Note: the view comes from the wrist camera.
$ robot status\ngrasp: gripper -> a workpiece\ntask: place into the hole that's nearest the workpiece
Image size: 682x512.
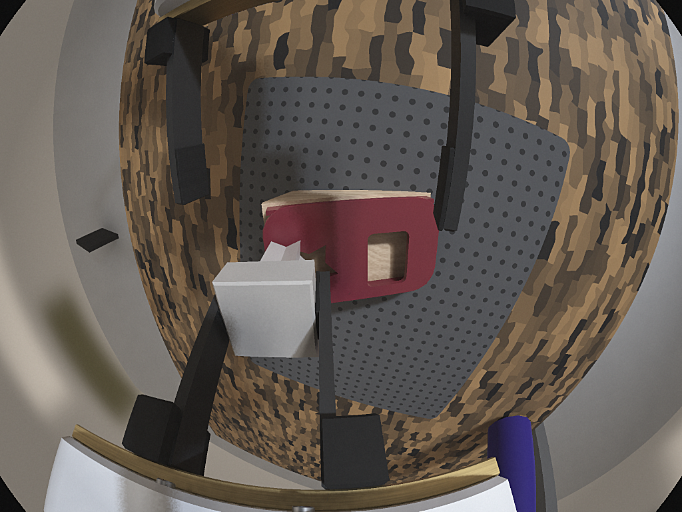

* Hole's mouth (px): [310, 268]
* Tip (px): [287, 259]
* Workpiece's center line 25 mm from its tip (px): [281, 279]
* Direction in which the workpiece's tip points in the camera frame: [-0.06, -0.40, 0.92]
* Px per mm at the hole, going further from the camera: 1.4
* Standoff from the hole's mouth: 3 mm
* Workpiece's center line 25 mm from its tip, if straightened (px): [286, 279]
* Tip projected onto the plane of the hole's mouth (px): [287, 257]
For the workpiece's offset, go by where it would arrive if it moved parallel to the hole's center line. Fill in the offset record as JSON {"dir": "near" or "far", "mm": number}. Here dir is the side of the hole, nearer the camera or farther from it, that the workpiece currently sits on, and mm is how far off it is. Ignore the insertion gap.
{"dir": "near", "mm": 9}
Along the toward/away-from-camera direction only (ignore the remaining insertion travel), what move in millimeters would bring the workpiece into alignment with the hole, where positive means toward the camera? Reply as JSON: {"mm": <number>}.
{"mm": -9}
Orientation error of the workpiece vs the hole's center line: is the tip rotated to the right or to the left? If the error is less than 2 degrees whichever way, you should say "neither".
Right
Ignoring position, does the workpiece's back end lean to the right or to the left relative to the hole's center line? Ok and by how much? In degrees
7 degrees left
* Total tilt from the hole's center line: 7 degrees
